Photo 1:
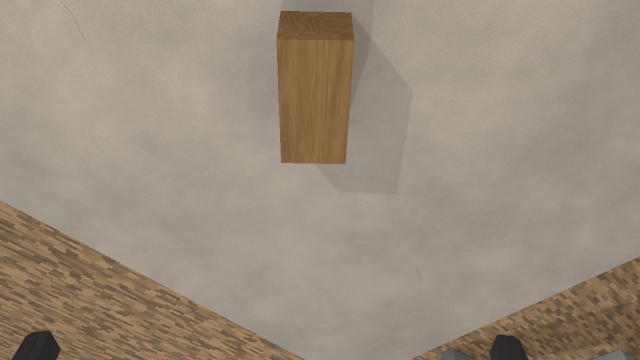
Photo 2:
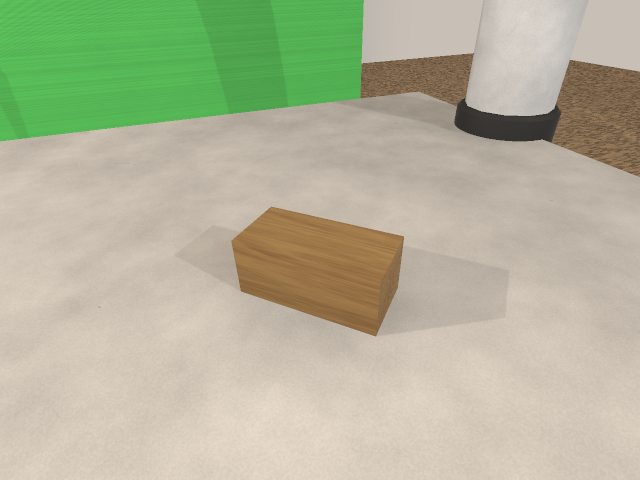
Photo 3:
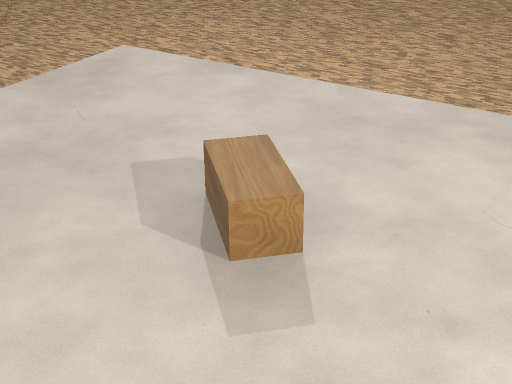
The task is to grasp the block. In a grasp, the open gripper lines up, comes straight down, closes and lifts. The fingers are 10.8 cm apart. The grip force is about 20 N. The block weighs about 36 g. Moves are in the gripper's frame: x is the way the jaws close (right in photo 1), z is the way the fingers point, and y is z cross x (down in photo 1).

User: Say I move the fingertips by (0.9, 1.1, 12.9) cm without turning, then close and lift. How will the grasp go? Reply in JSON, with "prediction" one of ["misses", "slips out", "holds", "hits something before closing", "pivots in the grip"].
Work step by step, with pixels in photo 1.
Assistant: Open fingertips: (196, 98) and (433, 101)
Their height above the table: 2.4 cm
Way in: clear.
The fingers overlap it by 0.4 cm from their tips.
Width at the pads: 3.1 cm
Once gripped, the pads press on it head-on.
Weight: about 36 g
Center of mass: (314, 91), 0.2 cm horizontally from the middle of where it's gripped
The pads can hold that.
Answer: {"prediction": "holds"}

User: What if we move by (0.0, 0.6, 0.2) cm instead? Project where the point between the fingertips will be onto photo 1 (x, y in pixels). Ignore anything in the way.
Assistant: (276, 347)
